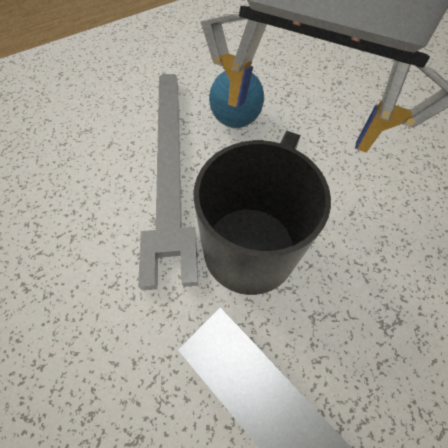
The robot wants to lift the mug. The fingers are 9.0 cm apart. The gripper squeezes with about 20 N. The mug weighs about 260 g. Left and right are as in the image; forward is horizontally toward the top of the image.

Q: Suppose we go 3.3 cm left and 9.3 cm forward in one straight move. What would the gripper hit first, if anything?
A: Nothing
